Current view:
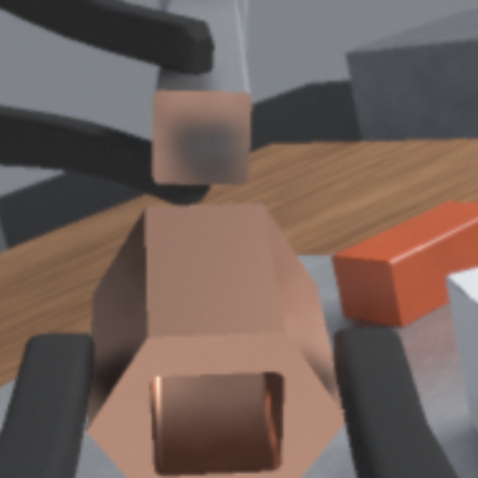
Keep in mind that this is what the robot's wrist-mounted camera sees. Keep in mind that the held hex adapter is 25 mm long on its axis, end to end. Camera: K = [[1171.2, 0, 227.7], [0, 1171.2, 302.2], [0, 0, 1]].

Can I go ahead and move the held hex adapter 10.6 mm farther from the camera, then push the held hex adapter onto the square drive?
Not yet. That move goes the wrong way. Swing the held hex adapter's back end 3° left and 10° closer to the camera, pivoting on its leading end. Shift the held hex adapter 10.6 mm closer to the camera. Then push it straight on.

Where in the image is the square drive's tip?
(201, 138)

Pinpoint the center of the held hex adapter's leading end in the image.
(204, 287)

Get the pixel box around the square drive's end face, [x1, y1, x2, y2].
[153, 90, 251, 185]

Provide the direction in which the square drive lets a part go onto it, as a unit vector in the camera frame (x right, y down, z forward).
[-0.02, -0.42, 0.91]

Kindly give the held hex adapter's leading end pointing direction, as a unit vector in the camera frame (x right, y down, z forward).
[-0.07, -0.57, 0.82]

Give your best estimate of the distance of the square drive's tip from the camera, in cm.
15.6 cm

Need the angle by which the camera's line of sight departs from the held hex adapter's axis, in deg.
34°

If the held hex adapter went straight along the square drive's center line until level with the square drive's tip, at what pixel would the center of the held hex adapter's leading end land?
(204, 213)
